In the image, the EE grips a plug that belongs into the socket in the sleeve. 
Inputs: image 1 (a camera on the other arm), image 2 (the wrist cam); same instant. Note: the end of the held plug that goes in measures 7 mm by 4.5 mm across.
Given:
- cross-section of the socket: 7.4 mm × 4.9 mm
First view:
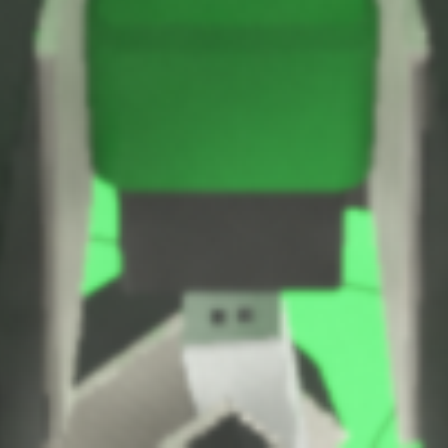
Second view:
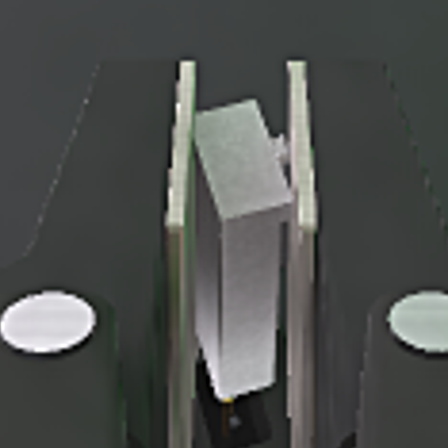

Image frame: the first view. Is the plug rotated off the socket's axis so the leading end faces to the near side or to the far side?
near side
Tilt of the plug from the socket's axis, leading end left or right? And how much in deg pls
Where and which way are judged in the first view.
left, 7°
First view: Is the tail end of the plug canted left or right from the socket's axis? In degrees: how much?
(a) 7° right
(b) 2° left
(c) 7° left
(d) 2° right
a
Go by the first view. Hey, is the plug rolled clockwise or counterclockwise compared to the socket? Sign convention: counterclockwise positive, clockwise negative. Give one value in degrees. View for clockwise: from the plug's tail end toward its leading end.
0
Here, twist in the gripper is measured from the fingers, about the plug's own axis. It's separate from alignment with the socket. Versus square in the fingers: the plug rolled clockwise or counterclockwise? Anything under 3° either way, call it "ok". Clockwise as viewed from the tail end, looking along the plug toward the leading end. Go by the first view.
counterclockwise
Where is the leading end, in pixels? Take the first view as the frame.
(231, 315)
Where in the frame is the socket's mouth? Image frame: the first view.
(231, 217)
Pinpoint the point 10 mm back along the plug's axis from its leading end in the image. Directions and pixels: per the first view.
(248, 401)
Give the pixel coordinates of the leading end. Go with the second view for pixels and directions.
(232, 351)
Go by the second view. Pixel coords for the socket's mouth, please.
(231, 402)
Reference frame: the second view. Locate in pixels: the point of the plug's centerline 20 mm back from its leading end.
(237, 194)
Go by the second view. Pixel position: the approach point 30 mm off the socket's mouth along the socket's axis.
(234, 229)
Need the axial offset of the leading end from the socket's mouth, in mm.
9.9 mm
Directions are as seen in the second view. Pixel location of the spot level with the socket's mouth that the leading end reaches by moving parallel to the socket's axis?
(231, 401)
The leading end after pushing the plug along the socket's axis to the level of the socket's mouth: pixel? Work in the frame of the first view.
(231, 217)
